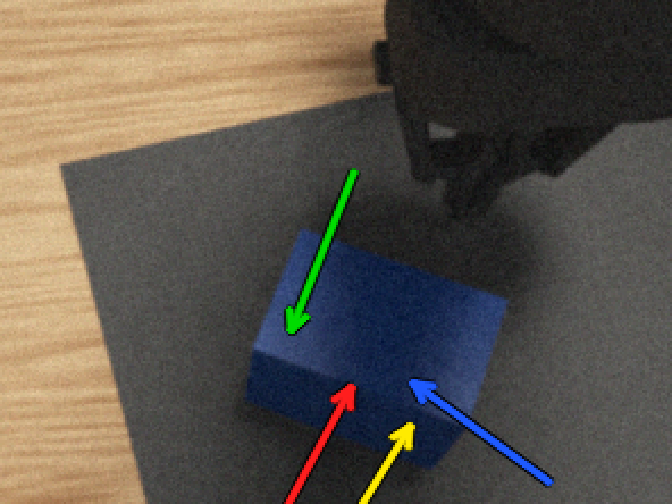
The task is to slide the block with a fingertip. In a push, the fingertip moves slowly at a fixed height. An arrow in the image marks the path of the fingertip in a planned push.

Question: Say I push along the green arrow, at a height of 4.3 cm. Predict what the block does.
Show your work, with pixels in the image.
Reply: The push goes from (353, 172) to (291, 330).
In the image, it goes mostly down.
The center of mass is at (368, 353). Projected to the push's height, it's at (378, 331).
The push's line passes left of the center of mass.
Pushing down, left of the center of mass, turns it counterclockwise.
Answer: It slides, and turns counterclockwise by about 40° (seen from above).
